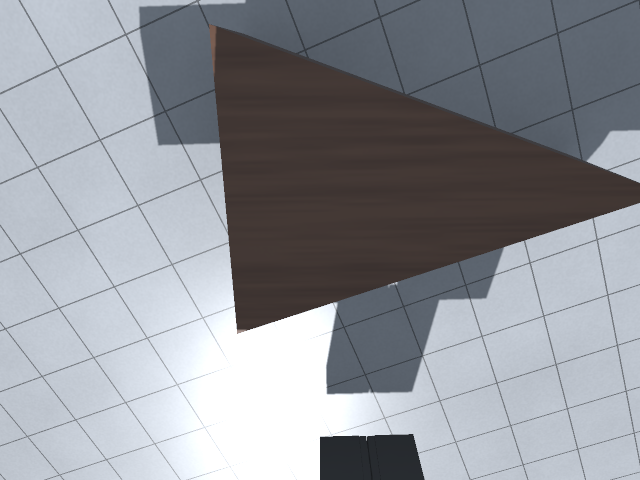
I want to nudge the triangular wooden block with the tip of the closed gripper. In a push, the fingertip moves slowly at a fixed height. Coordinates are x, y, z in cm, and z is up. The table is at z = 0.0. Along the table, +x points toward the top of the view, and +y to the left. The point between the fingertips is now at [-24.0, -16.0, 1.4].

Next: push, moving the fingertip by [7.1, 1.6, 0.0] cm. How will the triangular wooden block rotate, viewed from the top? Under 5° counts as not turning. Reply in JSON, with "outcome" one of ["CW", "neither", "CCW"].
{"outcome": "CW"}
